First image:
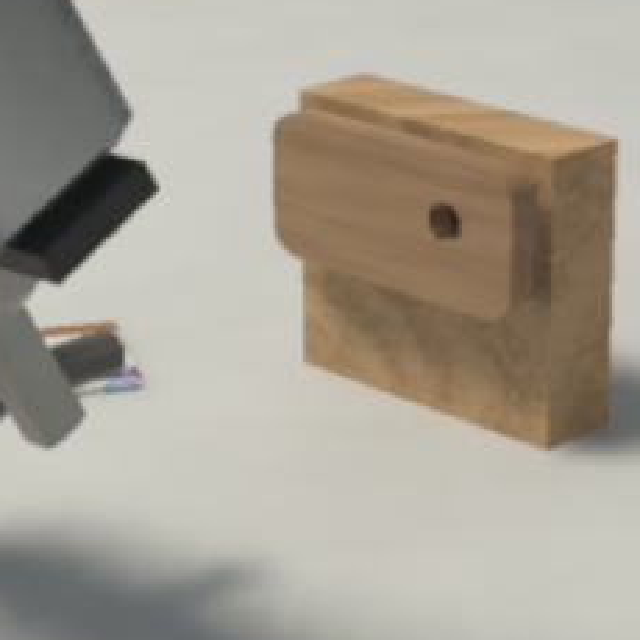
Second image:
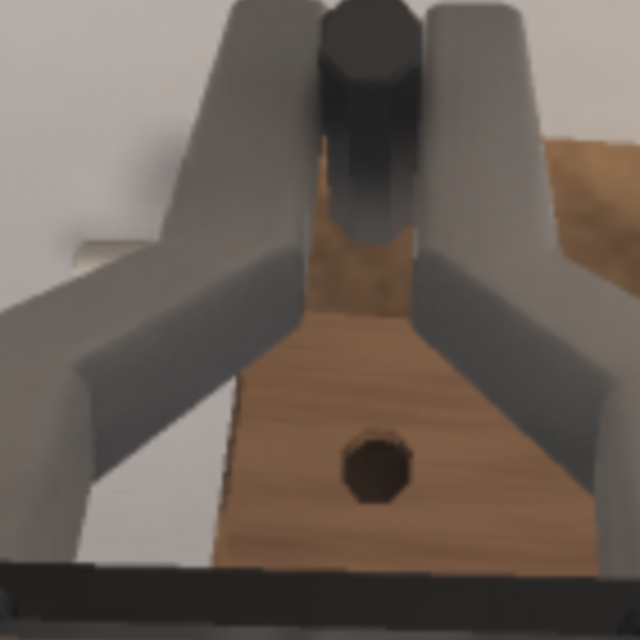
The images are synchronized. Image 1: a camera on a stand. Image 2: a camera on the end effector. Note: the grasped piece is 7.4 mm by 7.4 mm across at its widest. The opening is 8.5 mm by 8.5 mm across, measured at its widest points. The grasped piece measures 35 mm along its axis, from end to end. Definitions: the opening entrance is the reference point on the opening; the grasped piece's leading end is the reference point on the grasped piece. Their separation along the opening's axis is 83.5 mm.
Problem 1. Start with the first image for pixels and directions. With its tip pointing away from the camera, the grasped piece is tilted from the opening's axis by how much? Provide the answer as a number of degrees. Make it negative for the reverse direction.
0.0
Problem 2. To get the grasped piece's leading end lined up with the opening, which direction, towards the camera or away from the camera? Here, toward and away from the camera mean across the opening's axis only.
Towards
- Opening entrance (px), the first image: [444, 223]
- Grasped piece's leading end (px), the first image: [113, 350]
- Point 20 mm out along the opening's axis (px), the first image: [373, 246]
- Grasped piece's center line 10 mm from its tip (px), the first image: [66, 366]
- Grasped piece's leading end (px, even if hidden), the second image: [374, 203]
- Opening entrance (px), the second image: [376, 465]
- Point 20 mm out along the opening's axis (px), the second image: [375, 425]
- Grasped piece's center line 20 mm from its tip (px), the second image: [372, 115]
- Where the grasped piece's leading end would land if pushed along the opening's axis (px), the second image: [378, 435]
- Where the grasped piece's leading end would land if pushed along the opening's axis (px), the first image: [444, 239]
